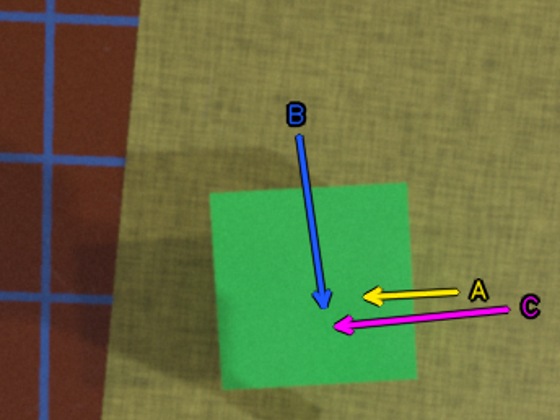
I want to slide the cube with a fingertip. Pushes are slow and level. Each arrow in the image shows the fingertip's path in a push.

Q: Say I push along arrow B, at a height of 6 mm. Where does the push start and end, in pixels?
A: From (299, 136) to (323, 305)

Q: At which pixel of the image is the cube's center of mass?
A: (319, 292)

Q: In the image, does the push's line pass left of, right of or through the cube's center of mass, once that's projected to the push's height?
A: Through it

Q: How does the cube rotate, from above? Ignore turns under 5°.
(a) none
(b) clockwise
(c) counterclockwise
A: a
